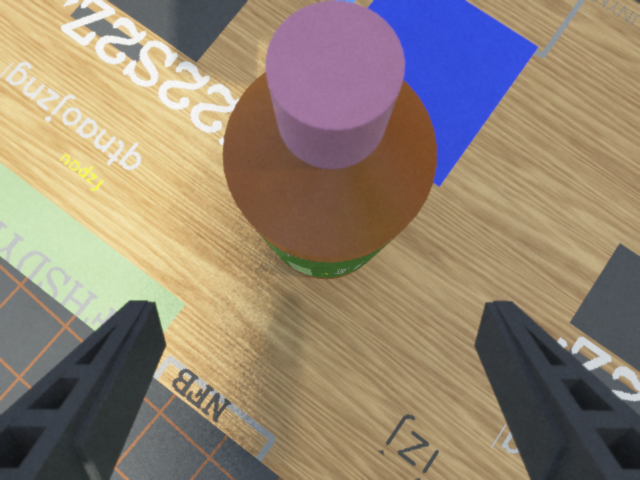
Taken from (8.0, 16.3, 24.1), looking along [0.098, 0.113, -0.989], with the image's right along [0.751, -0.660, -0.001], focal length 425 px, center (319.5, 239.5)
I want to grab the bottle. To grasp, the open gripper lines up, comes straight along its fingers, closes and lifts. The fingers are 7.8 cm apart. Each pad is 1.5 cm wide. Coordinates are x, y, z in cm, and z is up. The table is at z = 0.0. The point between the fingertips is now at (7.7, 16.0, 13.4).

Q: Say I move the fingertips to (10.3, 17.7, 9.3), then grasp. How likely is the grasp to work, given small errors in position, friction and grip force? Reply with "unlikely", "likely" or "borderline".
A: borderline
